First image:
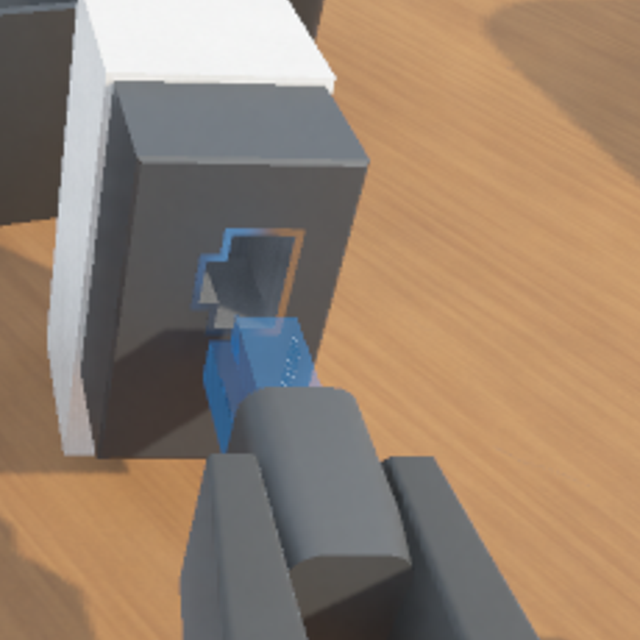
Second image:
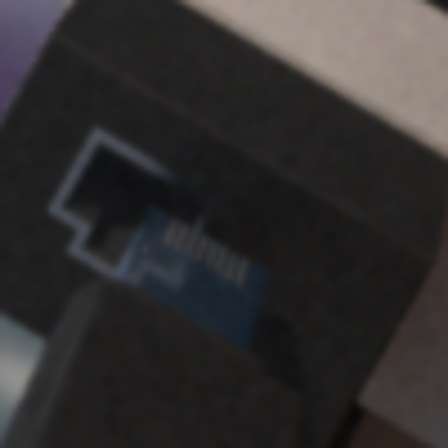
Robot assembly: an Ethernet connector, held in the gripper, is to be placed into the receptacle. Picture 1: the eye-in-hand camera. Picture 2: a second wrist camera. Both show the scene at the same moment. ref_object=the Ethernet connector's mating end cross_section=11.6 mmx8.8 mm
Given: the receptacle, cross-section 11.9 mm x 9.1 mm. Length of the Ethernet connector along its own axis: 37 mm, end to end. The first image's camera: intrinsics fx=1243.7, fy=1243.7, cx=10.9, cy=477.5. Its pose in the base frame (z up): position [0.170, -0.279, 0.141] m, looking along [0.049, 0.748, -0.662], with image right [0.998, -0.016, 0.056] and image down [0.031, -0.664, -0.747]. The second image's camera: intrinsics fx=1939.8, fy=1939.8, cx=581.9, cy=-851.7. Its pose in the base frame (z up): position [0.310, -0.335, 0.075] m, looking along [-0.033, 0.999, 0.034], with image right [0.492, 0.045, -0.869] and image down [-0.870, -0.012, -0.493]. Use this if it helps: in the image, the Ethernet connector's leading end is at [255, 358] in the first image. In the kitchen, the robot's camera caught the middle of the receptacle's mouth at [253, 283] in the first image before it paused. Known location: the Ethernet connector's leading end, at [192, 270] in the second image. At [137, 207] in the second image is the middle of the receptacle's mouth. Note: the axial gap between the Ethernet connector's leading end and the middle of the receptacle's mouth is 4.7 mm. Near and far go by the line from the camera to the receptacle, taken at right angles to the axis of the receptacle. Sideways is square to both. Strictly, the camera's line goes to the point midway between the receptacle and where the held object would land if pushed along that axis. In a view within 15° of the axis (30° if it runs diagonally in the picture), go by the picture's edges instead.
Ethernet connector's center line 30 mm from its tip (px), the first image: [316, 560]
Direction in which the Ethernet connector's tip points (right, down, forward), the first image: [-0.05, -0.69, 0.72]
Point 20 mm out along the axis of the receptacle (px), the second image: [74, 336]
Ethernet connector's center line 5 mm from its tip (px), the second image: [180, 304]
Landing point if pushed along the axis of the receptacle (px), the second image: [204, 241]
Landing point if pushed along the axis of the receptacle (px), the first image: [246, 334]
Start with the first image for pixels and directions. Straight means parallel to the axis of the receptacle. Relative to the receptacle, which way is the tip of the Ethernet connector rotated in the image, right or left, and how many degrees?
Right, 2 degrees
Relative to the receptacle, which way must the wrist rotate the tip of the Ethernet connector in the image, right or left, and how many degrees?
Left, 2 degrees
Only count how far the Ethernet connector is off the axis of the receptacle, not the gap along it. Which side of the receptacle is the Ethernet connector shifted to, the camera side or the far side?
The far side, 6.2 mm.
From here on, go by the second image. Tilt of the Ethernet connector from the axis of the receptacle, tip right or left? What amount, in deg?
Left, 2 degrees
